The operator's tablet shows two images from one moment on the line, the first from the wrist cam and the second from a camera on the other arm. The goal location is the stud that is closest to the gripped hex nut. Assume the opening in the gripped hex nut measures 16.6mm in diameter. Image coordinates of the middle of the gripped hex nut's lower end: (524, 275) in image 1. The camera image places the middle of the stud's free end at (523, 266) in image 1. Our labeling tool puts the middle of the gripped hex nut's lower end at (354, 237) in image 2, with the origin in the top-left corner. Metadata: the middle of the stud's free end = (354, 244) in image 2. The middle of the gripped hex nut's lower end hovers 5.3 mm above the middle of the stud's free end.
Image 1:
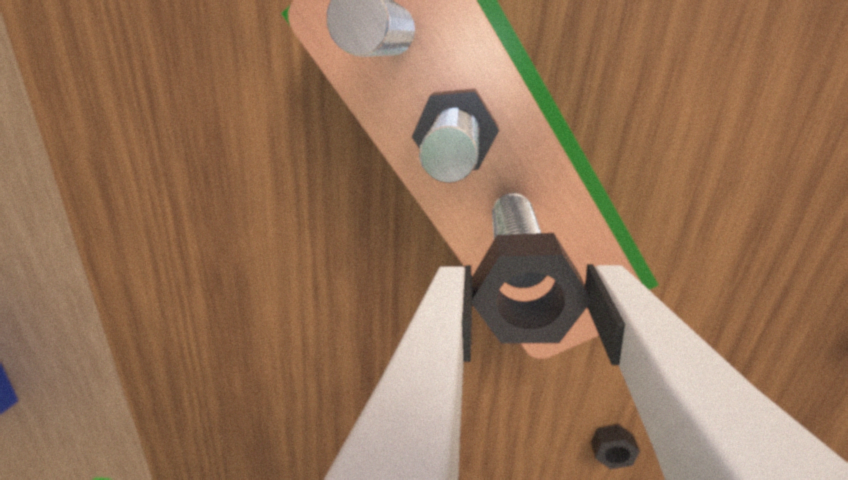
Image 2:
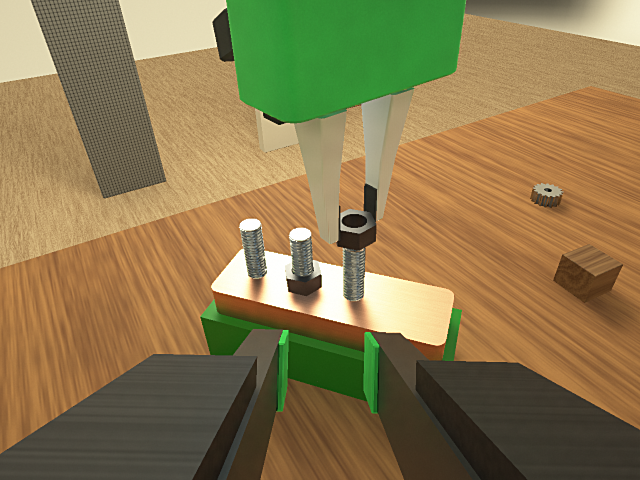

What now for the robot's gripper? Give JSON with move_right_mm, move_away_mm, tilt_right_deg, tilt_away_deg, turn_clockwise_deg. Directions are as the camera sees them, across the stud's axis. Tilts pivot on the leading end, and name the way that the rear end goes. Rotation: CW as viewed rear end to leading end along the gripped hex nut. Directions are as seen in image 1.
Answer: {"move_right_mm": 0.1, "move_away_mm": 0.1, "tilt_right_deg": 0, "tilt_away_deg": 0, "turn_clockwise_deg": 0}
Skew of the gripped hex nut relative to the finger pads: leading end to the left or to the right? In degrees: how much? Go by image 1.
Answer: 0.0°
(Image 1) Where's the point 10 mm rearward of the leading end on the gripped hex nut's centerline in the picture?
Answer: (528, 294)
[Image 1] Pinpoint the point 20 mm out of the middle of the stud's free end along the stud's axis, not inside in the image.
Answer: (531, 304)
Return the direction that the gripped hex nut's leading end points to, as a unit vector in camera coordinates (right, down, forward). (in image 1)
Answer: [0.12, -0.41, 0.91]
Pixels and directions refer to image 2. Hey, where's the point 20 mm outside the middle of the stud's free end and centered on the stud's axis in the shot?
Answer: (354, 219)
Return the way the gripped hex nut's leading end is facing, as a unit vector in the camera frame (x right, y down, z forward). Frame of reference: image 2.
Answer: [0.03, 0.81, 0.59]
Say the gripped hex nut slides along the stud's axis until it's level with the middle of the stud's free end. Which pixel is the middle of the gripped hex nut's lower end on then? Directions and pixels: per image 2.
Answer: (354, 244)
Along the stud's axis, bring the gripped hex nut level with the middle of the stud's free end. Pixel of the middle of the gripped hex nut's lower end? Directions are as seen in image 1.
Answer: (523, 266)
